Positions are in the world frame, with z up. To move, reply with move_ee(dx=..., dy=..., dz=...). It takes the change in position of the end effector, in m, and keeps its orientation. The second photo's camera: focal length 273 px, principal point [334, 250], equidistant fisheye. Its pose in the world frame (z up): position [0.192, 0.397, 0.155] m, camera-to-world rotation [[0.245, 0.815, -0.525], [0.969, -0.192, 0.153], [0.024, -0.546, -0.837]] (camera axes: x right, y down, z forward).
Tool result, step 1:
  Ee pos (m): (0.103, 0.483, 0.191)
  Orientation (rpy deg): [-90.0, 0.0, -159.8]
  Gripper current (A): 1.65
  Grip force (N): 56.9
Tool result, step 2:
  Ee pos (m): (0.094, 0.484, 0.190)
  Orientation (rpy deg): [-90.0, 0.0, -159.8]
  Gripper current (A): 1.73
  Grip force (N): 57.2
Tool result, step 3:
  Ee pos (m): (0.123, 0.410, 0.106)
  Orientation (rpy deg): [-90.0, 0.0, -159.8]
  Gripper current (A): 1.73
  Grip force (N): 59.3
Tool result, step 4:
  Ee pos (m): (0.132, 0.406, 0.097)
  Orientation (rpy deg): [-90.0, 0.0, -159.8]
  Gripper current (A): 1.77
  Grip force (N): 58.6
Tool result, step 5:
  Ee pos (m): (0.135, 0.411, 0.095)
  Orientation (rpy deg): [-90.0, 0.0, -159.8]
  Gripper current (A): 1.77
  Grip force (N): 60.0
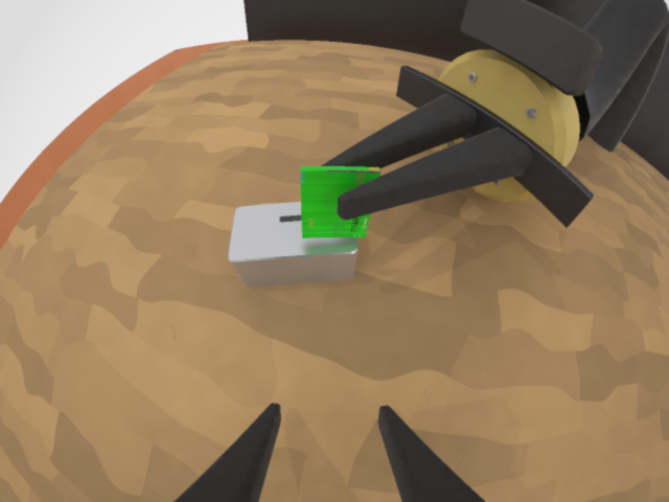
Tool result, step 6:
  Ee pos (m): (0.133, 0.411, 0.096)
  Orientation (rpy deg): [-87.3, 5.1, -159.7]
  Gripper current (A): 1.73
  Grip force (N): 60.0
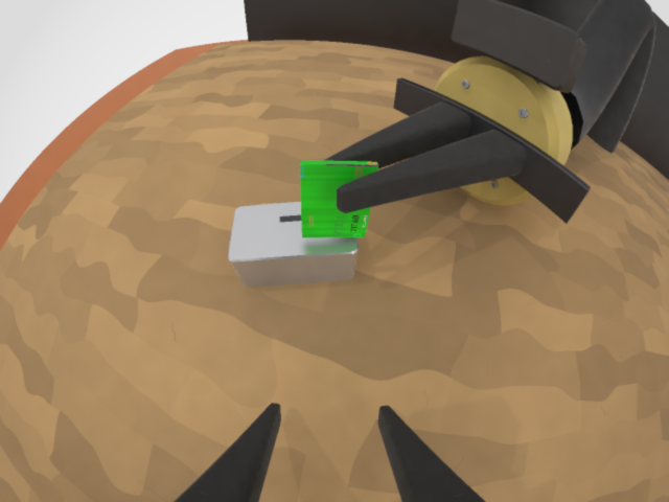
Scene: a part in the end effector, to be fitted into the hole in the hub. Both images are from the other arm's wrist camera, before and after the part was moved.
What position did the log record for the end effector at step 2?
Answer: (0.094, 0.484, 0.190)
